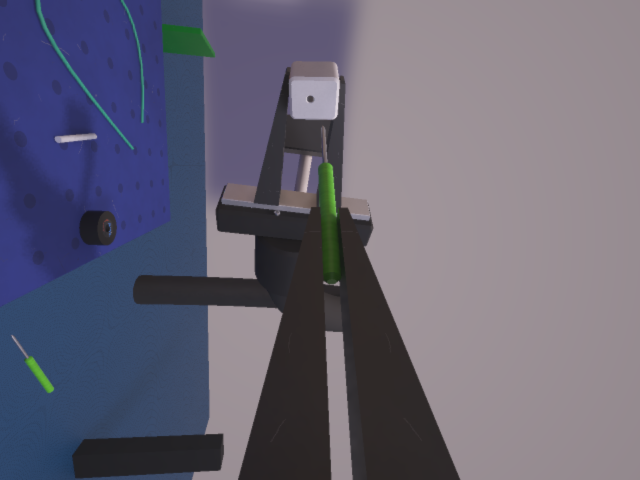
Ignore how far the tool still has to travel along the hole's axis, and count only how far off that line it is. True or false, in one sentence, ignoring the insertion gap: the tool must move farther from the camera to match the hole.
True, it must move farther from the camera.
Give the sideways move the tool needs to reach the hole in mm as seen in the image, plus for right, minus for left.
-7.0 mm
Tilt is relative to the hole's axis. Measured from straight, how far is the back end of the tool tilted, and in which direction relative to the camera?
2.0°, away from the camera
